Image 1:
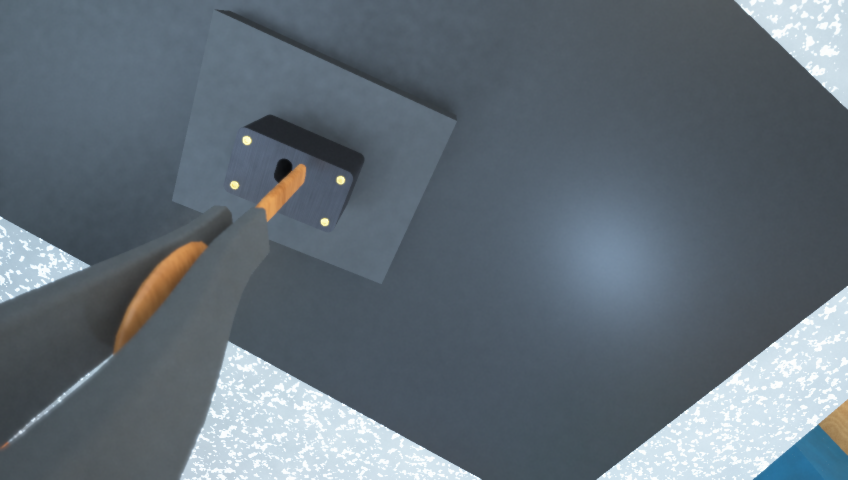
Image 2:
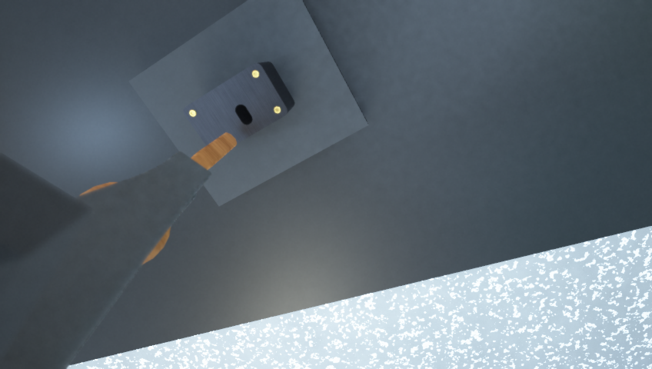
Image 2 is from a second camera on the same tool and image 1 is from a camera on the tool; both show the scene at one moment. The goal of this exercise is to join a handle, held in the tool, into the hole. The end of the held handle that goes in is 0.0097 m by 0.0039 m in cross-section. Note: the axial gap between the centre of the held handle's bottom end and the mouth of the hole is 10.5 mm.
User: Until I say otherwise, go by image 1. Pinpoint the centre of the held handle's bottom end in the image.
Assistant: (303, 171)
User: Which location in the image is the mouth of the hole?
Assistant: (283, 171)
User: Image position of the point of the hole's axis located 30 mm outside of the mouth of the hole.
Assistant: (261, 190)
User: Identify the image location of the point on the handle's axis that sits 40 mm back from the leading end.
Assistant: (274, 200)
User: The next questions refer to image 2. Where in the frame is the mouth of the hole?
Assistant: (243, 114)
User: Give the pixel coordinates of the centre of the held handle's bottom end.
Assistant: (232, 137)
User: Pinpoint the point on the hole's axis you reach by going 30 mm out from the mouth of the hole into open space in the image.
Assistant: (229, 123)
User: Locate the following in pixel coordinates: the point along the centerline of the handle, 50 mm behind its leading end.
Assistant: (201, 161)
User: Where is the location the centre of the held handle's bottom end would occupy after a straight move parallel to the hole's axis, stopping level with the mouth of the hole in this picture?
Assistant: (236, 134)
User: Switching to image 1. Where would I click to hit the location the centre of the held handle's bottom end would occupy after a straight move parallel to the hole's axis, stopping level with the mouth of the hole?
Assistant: (309, 165)
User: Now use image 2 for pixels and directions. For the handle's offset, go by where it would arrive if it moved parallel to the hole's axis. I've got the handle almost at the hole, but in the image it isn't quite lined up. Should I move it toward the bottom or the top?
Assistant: top
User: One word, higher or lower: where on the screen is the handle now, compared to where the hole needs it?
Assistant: lower
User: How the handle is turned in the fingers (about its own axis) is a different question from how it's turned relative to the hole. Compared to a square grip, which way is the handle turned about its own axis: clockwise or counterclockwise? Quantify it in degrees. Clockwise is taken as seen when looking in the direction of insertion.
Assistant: Clockwise, 11 degrees
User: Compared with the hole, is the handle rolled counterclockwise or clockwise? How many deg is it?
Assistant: Counterclockwise, 11 degrees
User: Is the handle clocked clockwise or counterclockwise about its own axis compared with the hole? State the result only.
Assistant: Counterclockwise
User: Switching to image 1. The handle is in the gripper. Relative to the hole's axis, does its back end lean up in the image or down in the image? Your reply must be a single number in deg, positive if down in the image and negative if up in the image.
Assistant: 0
